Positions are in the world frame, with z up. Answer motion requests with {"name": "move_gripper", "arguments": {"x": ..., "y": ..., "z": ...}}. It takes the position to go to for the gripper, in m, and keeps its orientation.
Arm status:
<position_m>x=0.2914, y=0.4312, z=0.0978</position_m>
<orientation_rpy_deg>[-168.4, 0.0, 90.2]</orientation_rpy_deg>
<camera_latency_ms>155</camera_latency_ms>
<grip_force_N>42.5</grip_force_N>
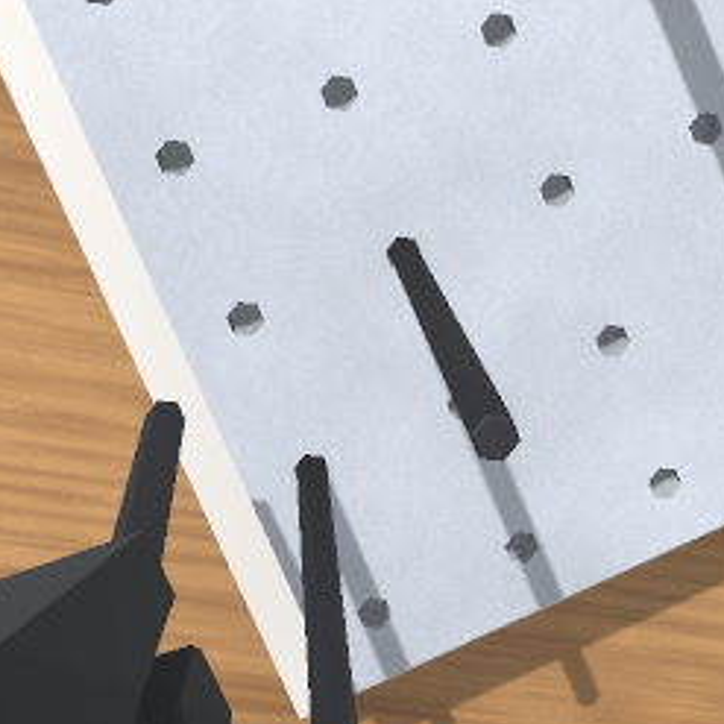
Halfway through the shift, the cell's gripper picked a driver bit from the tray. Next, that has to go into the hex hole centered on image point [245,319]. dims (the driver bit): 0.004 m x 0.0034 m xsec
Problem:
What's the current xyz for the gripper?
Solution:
x=0.2914, y=0.4312, z=0.0978
